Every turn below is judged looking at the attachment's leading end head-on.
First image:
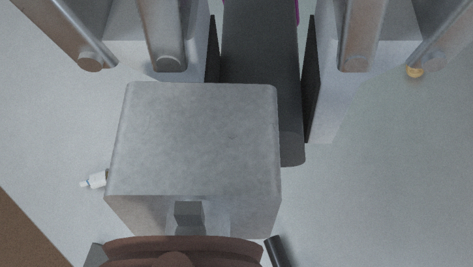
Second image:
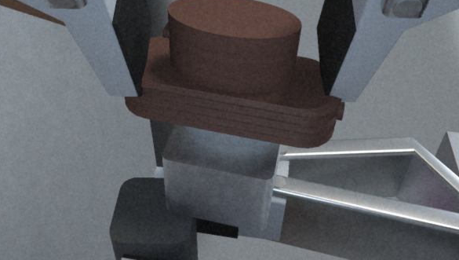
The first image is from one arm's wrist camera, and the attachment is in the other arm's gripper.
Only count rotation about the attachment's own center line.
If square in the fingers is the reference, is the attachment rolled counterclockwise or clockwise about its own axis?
counterclockwise
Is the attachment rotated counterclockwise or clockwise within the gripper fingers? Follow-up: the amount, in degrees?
11.8° counterclockwise
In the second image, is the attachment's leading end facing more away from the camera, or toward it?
away
